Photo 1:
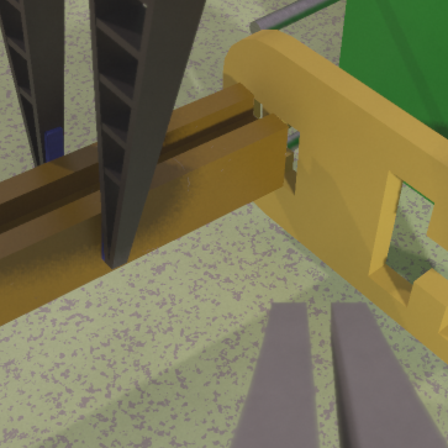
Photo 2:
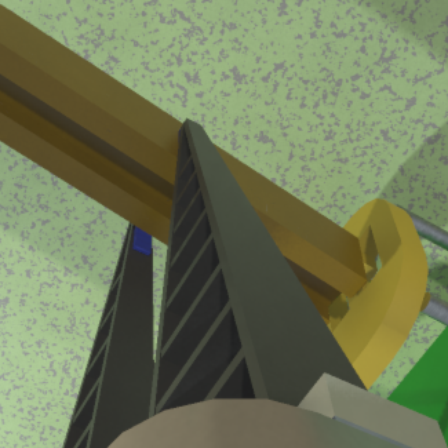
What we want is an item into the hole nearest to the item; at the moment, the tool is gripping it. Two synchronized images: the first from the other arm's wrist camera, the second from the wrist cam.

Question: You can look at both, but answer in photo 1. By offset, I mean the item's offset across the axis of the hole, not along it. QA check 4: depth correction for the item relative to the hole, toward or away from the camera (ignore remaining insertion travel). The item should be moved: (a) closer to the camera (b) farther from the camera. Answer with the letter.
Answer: b
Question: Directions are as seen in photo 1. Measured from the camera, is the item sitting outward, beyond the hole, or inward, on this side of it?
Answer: Inward
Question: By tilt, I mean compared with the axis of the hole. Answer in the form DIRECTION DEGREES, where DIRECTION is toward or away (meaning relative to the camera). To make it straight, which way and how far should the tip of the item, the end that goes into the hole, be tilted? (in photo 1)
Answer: away 3
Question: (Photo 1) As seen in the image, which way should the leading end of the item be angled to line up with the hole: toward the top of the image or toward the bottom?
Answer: top
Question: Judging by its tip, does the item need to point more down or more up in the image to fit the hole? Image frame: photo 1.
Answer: up
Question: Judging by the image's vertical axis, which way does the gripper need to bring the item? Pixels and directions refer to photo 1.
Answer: Down
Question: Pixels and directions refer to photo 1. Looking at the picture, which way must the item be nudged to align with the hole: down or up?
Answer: Down
